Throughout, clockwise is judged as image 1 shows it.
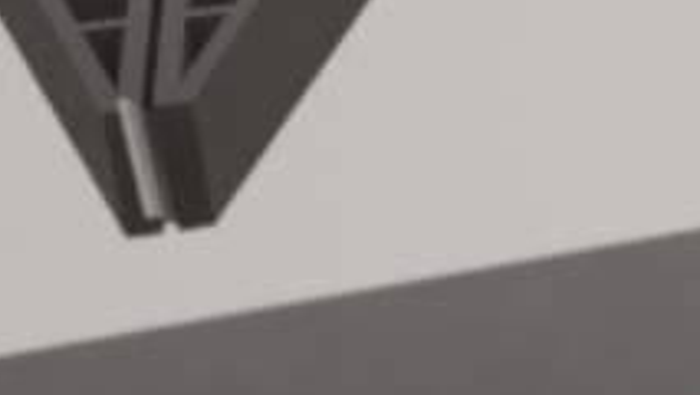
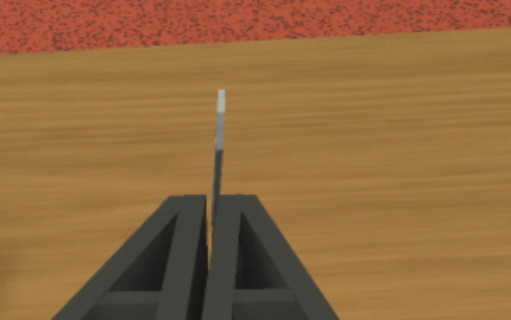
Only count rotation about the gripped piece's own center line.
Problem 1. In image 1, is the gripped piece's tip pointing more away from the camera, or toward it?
toward

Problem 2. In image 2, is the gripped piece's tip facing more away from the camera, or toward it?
away

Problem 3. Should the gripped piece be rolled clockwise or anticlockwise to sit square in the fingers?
clockwise
